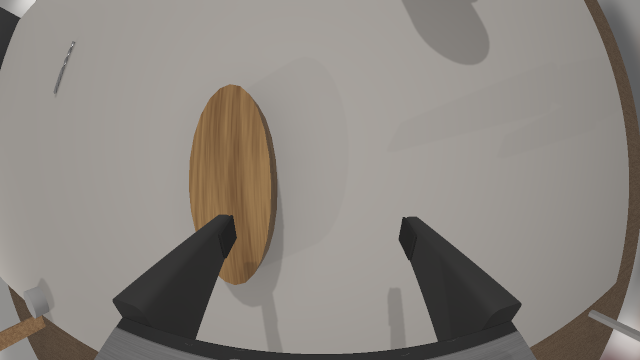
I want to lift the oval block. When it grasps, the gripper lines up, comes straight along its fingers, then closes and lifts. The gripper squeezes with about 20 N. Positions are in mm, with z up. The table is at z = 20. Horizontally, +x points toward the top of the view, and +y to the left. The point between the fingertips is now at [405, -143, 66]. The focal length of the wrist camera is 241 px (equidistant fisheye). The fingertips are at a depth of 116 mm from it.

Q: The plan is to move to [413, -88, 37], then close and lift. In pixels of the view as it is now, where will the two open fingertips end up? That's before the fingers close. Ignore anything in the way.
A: [177, 203] and [297, 208]

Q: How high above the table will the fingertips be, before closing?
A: 17 mm

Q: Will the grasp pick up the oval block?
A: Yes.

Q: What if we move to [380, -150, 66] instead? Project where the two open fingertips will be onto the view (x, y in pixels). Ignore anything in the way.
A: [252, 273] and [410, 272]

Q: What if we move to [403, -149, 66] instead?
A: [248, 231] and [412, 232]

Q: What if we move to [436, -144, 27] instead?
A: [257, 168] and [383, 170]

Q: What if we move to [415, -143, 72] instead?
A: [230, 208] and [405, 210]
